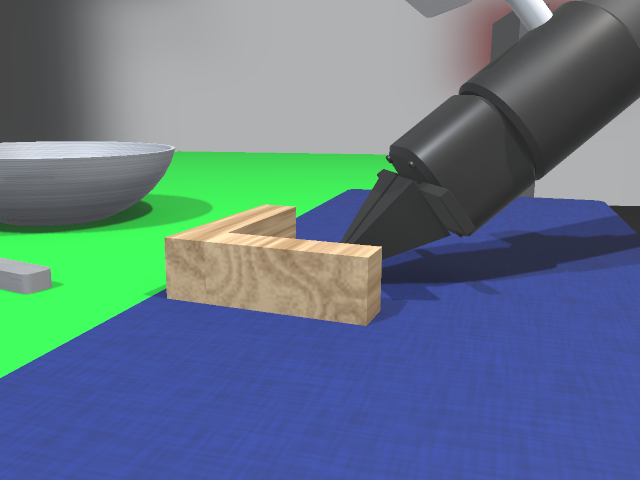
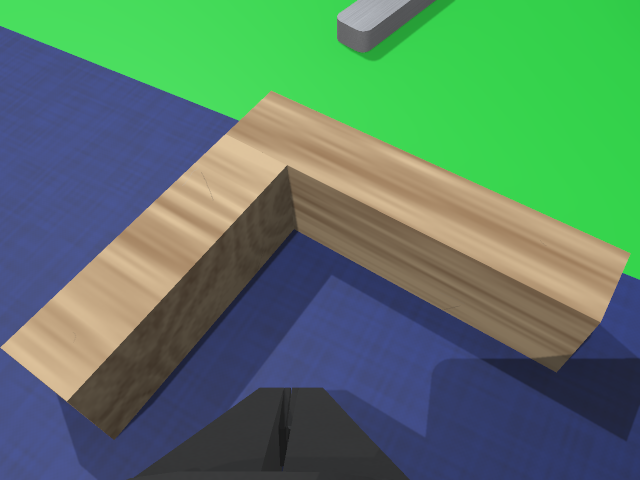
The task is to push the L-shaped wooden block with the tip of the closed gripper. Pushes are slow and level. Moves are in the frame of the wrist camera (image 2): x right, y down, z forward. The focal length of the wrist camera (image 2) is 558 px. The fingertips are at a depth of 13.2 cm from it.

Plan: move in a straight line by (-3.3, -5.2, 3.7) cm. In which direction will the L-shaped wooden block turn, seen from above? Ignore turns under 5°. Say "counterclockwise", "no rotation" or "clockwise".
clockwise

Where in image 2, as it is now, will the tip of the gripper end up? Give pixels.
(189, 196)
